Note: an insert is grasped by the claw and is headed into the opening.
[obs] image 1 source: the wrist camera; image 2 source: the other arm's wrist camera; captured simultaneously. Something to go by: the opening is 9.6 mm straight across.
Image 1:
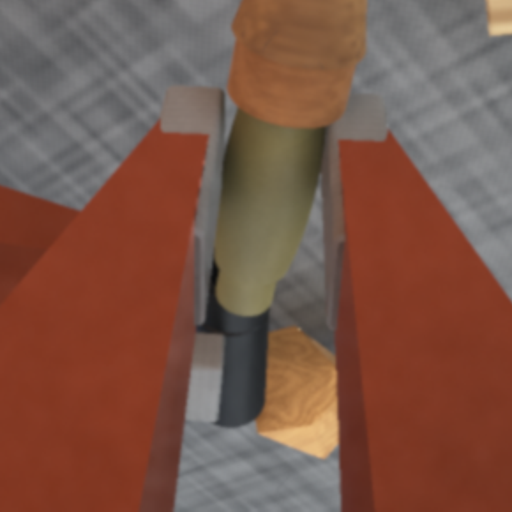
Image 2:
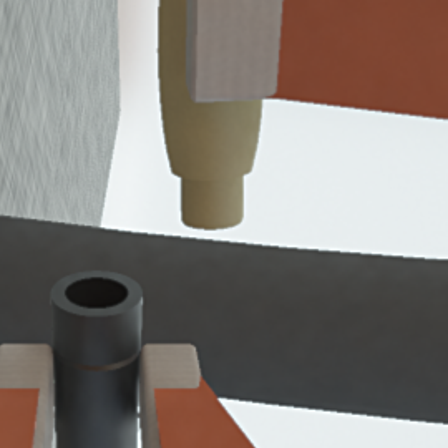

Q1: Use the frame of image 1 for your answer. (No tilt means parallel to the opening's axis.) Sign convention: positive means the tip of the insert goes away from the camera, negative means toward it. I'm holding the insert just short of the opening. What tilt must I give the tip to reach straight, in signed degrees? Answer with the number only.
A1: 3

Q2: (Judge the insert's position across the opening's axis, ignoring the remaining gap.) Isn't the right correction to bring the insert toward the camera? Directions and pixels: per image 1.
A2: No

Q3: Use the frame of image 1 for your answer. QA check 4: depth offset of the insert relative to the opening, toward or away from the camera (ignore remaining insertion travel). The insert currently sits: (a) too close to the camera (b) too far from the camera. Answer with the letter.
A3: a

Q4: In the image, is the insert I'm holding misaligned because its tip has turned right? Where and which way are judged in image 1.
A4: No

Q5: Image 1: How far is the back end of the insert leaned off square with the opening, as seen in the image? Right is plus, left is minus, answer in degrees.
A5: 8°

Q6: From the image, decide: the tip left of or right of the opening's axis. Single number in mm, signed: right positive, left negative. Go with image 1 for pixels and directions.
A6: +2

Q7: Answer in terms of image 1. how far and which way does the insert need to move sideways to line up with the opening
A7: 2 mm left

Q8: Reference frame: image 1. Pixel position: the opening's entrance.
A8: [233, 270]

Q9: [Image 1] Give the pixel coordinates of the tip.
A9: [243, 296]

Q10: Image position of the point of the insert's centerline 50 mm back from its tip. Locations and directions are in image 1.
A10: [303, 15]

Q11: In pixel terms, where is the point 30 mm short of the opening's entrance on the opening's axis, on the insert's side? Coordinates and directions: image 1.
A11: [235, 134]

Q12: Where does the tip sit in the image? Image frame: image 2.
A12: [211, 221]

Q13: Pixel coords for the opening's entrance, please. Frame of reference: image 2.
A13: [96, 292]

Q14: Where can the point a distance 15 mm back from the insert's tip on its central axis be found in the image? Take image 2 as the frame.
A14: [211, 117]

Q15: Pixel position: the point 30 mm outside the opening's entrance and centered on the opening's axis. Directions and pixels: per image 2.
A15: [96, 94]

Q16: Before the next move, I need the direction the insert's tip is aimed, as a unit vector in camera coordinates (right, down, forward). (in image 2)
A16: [0.06, 0.92, 0.40]

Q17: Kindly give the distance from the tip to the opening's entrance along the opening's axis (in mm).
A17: 10 mm

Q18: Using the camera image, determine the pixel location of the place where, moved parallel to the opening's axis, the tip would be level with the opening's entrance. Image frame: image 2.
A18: [207, 284]

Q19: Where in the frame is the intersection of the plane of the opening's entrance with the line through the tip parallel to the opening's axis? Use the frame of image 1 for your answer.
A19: [242, 342]
